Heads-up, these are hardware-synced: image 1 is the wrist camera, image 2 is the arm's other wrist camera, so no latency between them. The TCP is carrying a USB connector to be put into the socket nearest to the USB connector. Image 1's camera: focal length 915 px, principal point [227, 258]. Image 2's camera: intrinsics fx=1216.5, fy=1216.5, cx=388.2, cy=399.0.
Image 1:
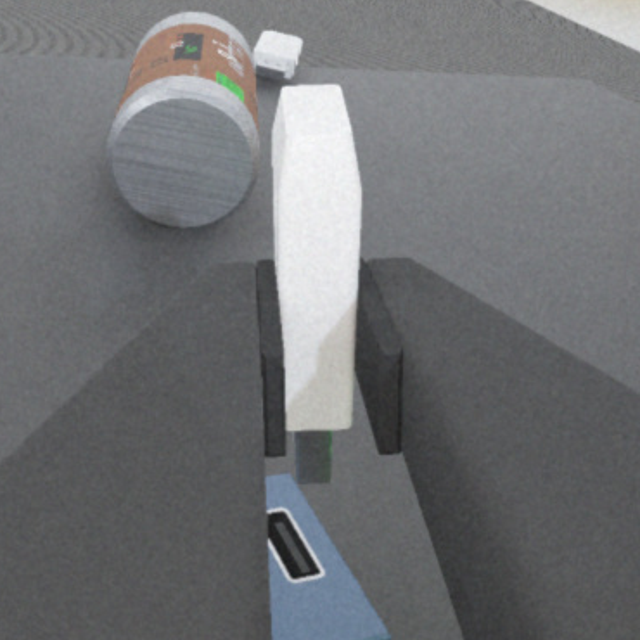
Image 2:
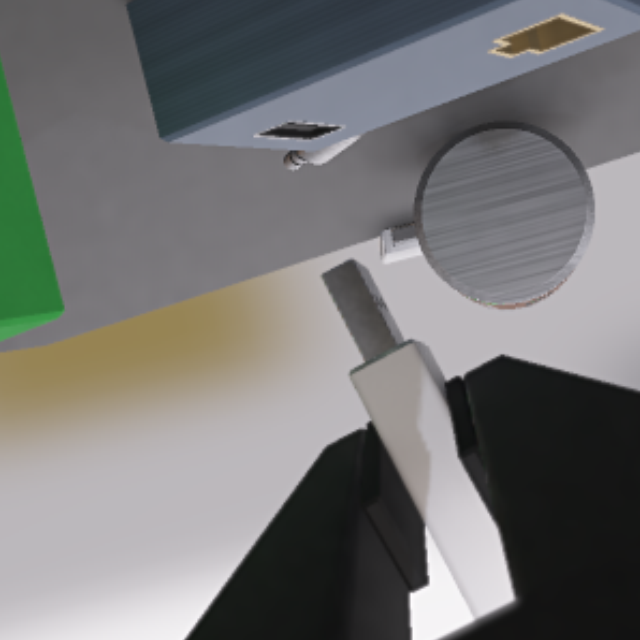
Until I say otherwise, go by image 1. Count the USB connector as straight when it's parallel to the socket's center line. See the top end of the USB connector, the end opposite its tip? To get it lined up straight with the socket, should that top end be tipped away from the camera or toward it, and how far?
Away from the camera, 6 degrees.

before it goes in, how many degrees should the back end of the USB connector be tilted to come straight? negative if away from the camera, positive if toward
-6°

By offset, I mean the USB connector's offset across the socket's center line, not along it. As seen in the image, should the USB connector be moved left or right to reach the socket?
Right

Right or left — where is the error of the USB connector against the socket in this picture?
Left

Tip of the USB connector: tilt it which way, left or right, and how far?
12° to the left

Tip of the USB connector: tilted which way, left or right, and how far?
12° to the right

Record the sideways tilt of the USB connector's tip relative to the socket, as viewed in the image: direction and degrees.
Right, 12°

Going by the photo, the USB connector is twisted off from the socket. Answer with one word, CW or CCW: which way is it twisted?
CW

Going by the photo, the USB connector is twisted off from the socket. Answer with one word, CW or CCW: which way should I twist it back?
CCW

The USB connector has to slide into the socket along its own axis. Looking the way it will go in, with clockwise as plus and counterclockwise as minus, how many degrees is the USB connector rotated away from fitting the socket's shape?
+23°

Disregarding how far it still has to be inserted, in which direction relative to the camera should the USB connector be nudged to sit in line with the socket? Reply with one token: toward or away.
away

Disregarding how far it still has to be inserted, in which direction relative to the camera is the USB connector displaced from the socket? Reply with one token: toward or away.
toward
